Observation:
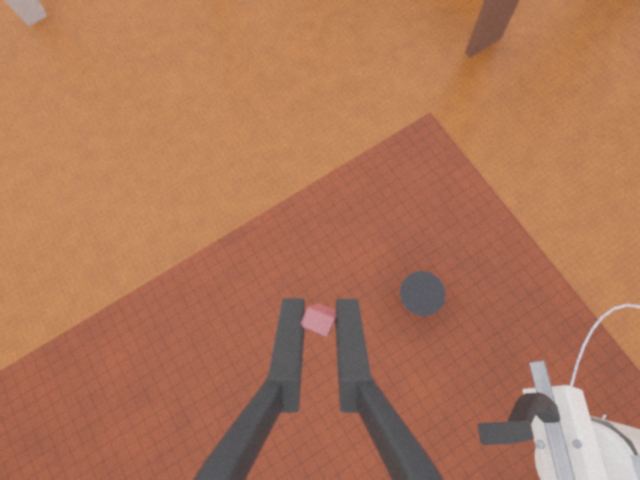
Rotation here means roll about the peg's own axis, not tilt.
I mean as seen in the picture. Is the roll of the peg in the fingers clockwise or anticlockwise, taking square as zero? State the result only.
clockwise
